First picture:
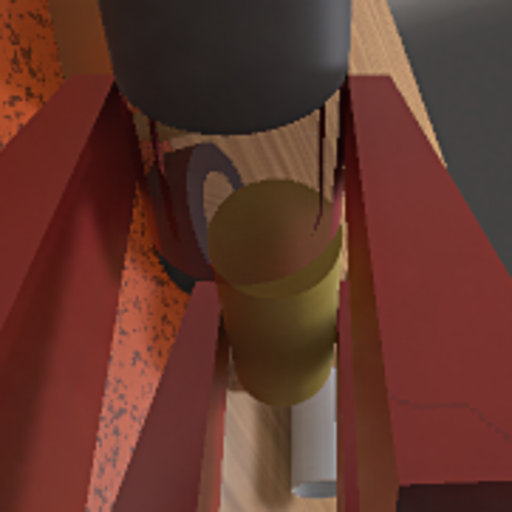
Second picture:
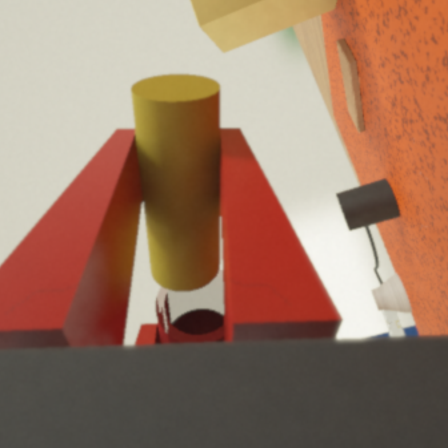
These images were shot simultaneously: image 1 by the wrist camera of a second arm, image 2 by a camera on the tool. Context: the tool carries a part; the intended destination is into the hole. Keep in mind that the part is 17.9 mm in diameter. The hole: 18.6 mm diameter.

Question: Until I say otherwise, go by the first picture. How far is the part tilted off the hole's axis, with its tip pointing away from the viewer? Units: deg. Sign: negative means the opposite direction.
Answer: -11
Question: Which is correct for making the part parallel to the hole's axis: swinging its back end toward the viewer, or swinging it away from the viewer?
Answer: Toward
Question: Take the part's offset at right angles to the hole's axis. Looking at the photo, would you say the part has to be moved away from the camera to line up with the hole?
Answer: No
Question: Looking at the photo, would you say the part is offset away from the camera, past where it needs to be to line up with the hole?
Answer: Yes
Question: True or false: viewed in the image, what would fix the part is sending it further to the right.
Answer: False
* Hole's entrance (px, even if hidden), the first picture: (245, 204)
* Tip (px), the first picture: (275, 236)
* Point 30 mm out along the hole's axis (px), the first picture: (256, 337)
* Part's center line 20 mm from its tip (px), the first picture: (279, 295)
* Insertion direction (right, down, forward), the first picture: [0.06, -0.70, -0.72]
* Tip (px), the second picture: (185, 265)
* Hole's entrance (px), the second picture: (199, 301)
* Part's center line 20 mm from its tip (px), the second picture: (182, 201)
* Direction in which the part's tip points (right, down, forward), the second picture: [-0.01, 0.88, 0.47]
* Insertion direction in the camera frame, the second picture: [-0.02, 0.78, 0.63]
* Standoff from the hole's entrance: 10.9 mm
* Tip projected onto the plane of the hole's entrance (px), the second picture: (187, 289)
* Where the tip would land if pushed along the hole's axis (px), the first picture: (273, 181)
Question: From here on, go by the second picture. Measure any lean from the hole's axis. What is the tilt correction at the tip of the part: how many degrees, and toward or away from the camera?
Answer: 11° away from the camera
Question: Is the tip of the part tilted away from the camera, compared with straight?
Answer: No
